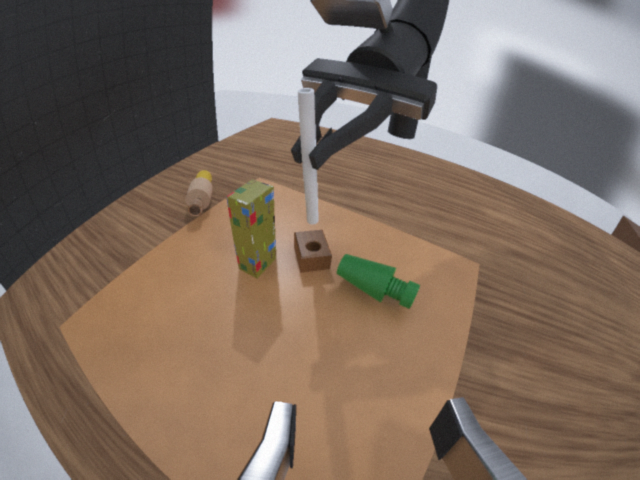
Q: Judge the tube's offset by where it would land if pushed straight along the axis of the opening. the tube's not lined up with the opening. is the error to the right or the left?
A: to the left

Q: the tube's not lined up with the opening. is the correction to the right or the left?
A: to the right

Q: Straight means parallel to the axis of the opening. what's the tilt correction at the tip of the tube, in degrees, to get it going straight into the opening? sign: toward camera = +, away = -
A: +10°

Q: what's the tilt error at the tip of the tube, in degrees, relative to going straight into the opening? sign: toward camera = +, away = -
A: -10°

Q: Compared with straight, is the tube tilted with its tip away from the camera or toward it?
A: It's tilted with its tip away from the camera.

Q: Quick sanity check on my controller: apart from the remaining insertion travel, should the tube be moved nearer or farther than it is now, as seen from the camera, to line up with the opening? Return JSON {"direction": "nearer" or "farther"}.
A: {"direction": "nearer"}

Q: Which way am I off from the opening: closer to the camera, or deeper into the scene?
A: Deeper into the scene.

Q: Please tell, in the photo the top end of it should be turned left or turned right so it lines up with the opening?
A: right
